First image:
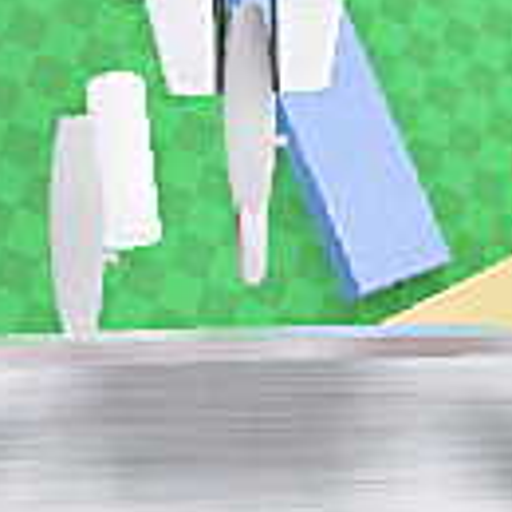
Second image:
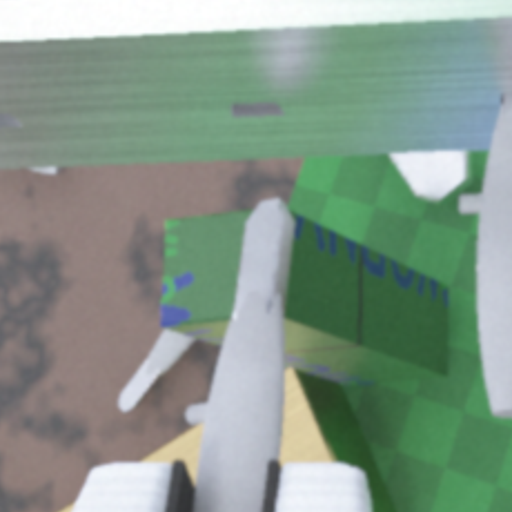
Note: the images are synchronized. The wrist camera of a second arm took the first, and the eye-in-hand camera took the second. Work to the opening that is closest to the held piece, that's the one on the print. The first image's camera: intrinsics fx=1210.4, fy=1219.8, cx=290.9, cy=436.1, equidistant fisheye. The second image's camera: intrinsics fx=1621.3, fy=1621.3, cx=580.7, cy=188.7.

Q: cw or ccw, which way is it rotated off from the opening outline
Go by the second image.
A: ccw

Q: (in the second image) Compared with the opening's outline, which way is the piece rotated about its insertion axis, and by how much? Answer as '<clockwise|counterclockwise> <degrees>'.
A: counterclockwise 17

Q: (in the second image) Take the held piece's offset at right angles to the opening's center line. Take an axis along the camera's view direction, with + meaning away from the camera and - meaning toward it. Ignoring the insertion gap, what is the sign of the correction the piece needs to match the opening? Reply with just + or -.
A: -

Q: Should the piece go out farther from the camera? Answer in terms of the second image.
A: No

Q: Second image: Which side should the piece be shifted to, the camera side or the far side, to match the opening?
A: The camera side, 5.1 mm.

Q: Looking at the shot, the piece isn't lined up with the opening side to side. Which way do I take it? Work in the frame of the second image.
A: Left

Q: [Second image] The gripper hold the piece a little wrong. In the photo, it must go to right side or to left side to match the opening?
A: Left side

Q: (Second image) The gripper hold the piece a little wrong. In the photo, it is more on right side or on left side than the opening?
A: Right side
